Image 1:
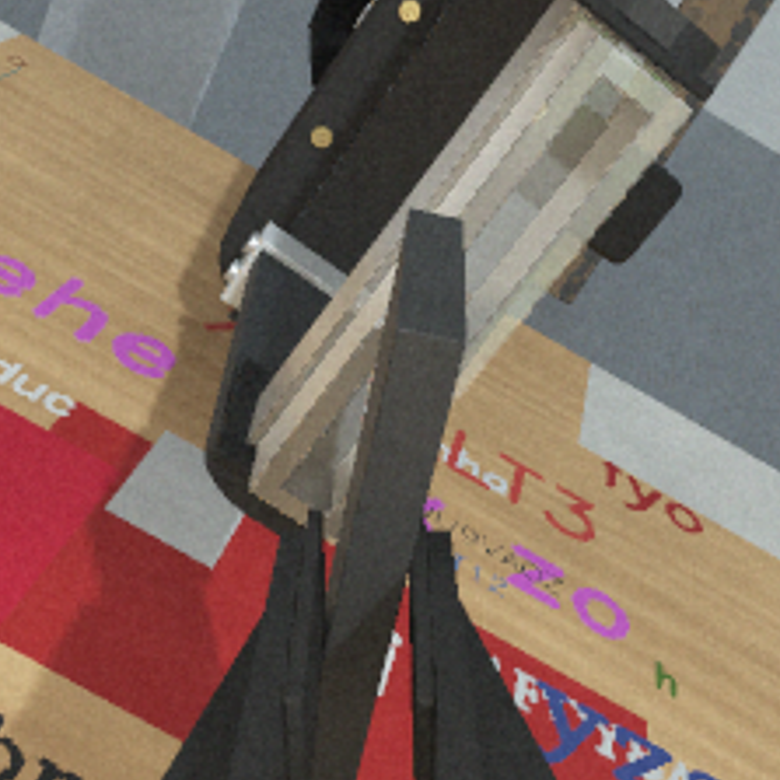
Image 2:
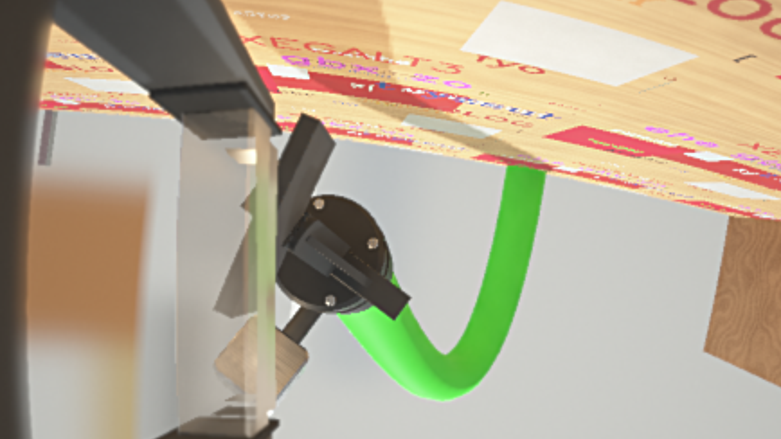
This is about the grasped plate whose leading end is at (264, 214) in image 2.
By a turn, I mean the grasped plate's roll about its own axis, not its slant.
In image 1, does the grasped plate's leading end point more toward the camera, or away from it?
Away
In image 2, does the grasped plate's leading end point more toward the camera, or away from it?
Toward
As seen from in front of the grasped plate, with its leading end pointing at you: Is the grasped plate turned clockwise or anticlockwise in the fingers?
Anticlockwise
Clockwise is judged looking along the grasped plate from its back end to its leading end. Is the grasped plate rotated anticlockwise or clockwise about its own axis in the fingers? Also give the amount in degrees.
Clockwise, 12°
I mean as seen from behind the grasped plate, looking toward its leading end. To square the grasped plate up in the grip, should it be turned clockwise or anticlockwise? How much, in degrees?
Anticlockwise, 12°
